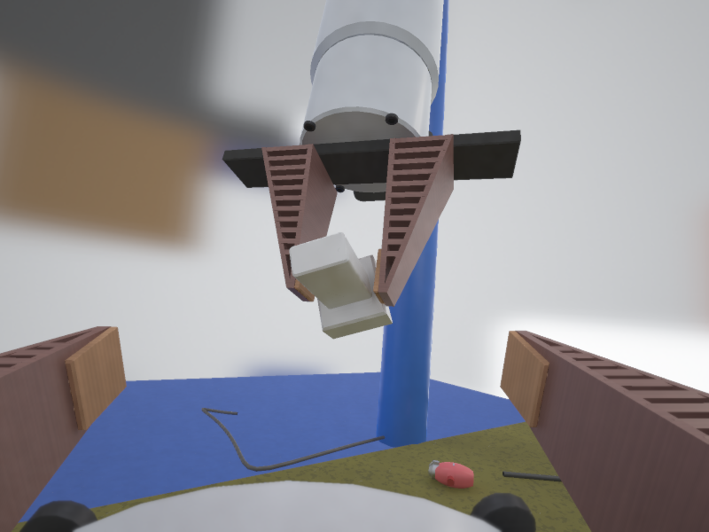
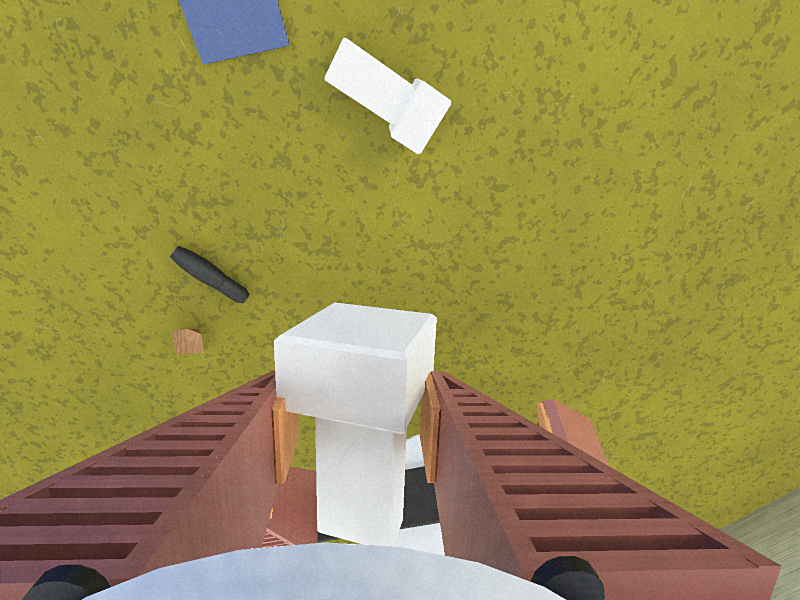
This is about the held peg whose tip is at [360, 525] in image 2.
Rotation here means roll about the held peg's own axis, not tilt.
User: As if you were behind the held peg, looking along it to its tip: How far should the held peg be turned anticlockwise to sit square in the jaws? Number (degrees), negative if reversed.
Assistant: +19

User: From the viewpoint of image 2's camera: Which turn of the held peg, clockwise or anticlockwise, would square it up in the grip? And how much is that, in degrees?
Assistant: anticlockwise, 19 deg

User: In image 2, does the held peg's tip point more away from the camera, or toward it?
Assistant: away
